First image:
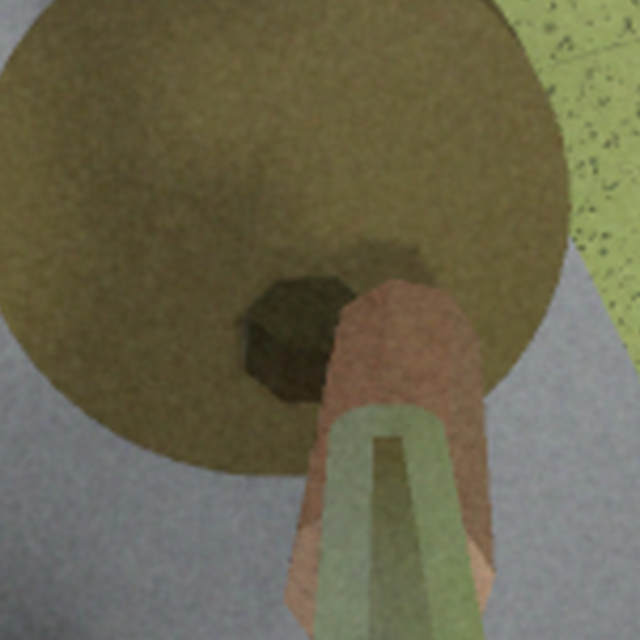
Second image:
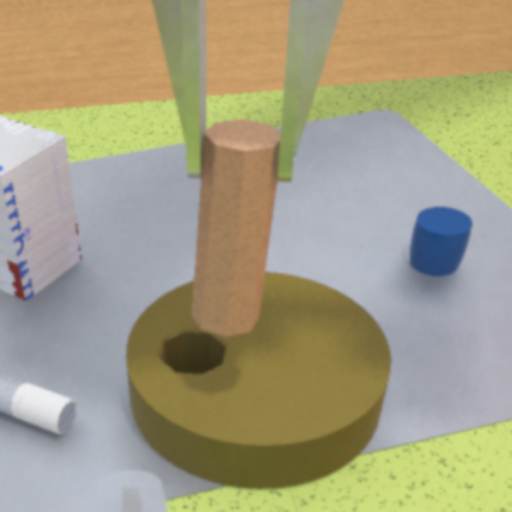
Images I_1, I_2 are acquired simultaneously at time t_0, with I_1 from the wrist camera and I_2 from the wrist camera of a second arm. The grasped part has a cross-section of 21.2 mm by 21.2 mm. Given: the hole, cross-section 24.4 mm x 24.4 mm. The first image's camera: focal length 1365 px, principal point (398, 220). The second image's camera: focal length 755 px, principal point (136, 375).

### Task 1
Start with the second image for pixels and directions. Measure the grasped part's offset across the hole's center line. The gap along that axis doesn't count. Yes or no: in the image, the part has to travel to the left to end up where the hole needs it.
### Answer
Yes
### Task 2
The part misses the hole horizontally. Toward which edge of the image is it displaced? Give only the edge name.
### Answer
right
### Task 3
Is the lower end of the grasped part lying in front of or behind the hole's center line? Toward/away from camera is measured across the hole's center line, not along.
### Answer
In front
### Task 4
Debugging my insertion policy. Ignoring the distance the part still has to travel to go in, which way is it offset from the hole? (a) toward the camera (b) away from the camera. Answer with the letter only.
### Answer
a
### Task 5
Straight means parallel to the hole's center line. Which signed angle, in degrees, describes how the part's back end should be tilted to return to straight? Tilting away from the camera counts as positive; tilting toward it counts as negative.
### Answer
-3.3°
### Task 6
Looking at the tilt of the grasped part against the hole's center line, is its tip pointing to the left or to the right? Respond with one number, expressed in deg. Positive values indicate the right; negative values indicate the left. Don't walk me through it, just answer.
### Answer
-3.8
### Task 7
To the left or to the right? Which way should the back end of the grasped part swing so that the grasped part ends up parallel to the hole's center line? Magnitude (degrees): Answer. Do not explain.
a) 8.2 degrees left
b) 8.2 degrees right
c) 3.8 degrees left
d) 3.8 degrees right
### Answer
c
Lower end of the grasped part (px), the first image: (404, 348)
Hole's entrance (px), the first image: (310, 344)
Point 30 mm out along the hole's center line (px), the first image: (306, 430)
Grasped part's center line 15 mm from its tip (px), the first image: (401, 390)
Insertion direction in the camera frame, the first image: [-0.04, -0.36, 0.93]
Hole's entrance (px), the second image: (193, 350)
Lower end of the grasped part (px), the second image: (225, 316)
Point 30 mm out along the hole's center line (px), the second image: (192, 288)
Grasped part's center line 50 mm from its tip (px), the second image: (238, 180)
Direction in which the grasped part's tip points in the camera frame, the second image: [-0.01, 0.76, 0.64]
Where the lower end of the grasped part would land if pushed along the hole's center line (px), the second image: (223, 381)
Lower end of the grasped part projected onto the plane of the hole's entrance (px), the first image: (397, 269)
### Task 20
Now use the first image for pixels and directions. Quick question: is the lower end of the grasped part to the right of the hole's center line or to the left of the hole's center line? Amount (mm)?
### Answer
Right, 15 mm
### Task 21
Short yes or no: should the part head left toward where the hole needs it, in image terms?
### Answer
Yes
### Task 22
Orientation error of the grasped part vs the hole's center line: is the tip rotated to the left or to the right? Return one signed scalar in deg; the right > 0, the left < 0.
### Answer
3.9
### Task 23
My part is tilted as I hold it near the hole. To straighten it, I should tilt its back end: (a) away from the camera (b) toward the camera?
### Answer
a
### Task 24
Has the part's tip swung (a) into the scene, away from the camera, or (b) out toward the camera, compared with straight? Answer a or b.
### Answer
a
